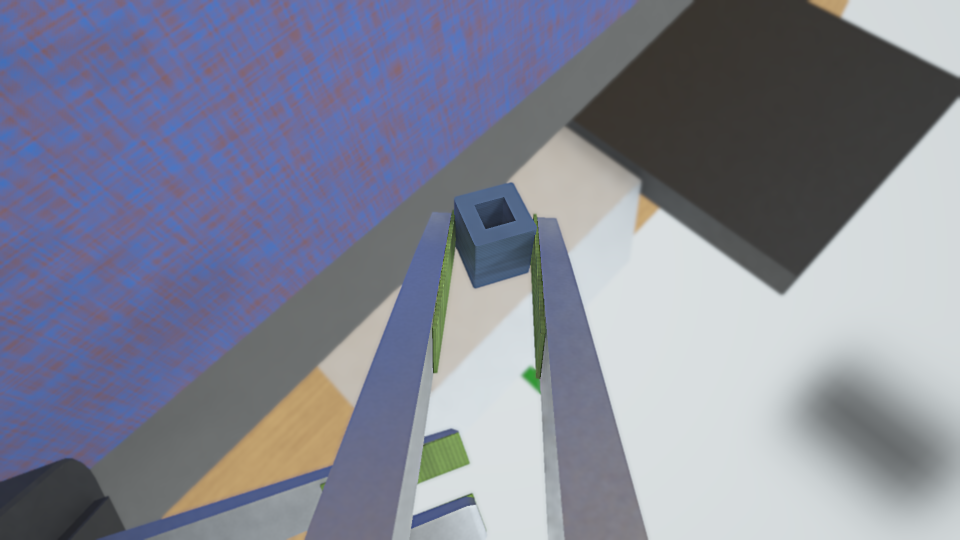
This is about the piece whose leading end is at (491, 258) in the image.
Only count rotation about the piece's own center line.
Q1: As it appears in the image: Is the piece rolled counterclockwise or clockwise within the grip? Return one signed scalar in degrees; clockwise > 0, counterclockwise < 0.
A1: -23
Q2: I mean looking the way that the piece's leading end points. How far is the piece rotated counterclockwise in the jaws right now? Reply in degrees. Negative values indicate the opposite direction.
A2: 23
